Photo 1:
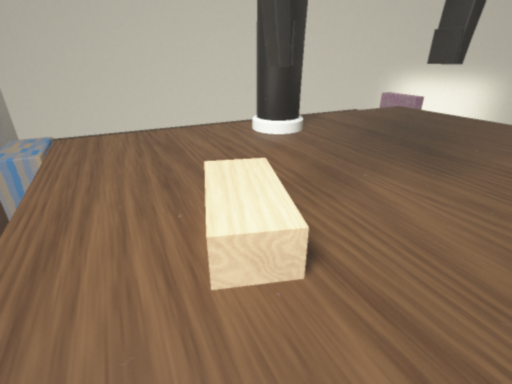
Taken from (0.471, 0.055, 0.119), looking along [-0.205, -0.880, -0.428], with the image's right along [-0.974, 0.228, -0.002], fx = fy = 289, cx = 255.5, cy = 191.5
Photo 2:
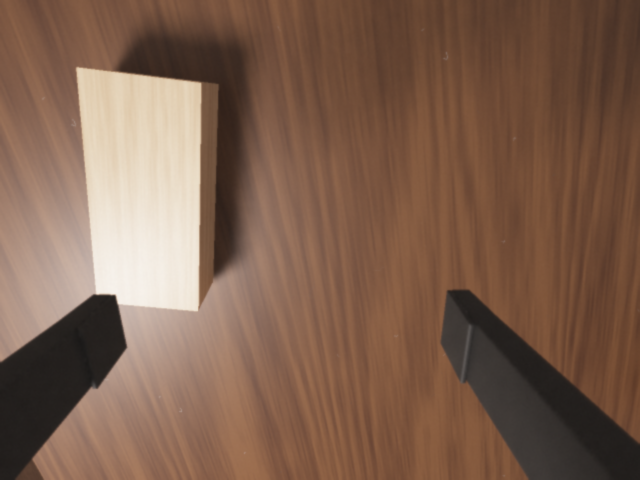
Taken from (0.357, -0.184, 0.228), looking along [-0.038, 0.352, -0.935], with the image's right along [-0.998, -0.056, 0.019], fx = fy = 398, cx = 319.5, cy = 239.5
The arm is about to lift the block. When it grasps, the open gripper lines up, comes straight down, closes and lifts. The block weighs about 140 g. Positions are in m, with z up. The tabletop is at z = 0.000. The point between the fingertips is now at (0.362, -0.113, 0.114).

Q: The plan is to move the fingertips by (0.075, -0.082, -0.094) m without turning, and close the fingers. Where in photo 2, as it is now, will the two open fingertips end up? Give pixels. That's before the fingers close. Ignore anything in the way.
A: (28, 55) and (255, 54)

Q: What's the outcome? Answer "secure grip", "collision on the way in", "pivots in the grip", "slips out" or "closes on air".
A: slips out
